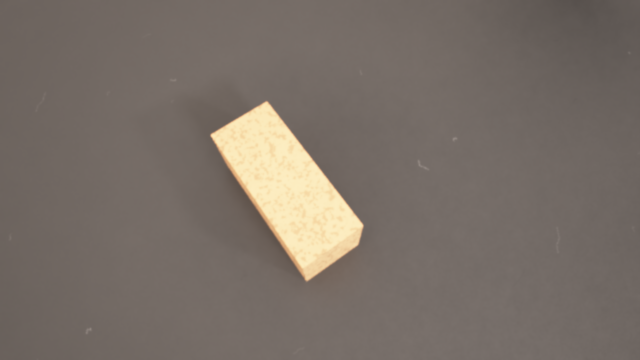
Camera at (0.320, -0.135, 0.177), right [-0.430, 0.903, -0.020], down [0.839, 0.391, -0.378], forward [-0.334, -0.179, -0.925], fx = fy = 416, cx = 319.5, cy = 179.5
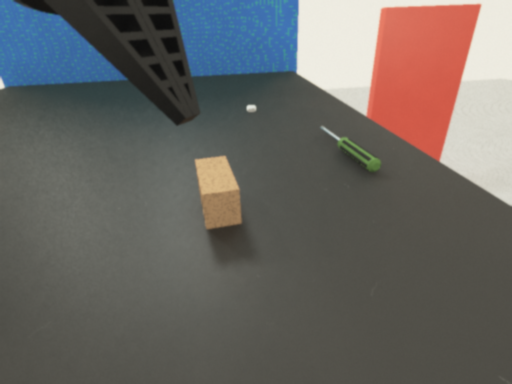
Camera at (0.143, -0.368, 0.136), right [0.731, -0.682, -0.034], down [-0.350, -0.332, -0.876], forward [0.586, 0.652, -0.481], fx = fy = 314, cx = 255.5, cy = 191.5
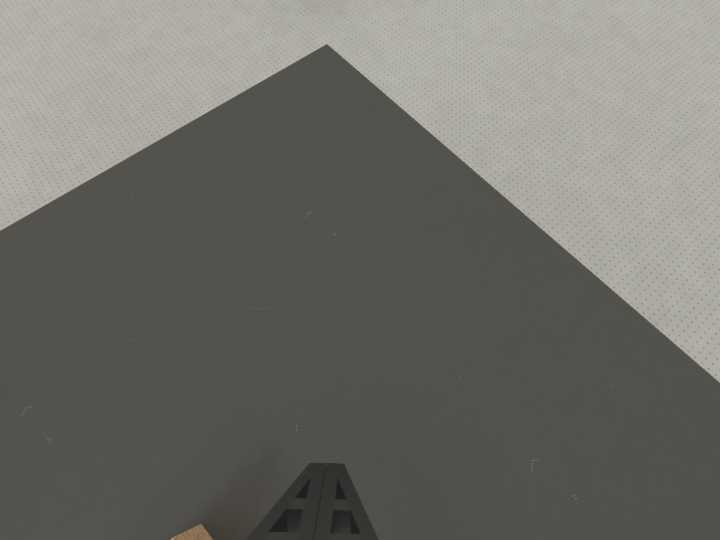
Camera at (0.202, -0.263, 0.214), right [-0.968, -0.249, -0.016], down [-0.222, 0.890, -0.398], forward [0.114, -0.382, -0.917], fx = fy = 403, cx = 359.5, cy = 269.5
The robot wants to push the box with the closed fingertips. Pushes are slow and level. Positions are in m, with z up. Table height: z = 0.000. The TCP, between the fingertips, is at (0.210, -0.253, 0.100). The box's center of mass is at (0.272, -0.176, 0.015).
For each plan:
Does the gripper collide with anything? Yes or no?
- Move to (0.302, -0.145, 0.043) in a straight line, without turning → No
